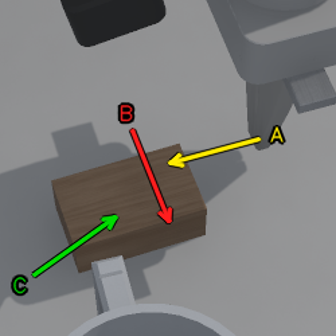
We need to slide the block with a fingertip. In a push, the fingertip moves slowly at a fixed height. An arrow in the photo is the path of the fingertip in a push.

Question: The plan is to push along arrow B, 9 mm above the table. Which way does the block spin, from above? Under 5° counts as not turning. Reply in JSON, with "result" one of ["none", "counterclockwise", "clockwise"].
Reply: {"result": "clockwise"}
